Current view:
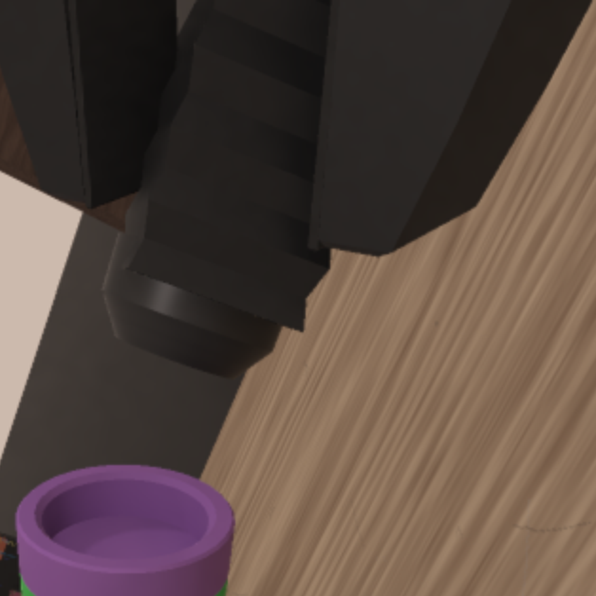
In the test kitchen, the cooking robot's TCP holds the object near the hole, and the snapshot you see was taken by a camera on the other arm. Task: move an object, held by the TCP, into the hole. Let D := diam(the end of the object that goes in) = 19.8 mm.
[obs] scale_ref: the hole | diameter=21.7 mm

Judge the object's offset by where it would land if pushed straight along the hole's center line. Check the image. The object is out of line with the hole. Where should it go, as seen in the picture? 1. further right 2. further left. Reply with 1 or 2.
2

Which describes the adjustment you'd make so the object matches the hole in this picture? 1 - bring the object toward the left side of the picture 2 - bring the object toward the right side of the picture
1

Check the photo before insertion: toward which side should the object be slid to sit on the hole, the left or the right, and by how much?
The left, 5.2 mm

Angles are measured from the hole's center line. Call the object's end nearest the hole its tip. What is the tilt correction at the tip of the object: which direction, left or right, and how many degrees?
Right, 17°

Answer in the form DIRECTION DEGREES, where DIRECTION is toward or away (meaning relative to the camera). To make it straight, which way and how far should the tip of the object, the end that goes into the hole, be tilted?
away 14

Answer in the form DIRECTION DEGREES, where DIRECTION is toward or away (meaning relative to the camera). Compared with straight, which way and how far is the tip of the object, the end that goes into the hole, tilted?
toward 14

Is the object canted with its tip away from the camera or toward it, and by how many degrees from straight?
Tip toward the camera, 14°
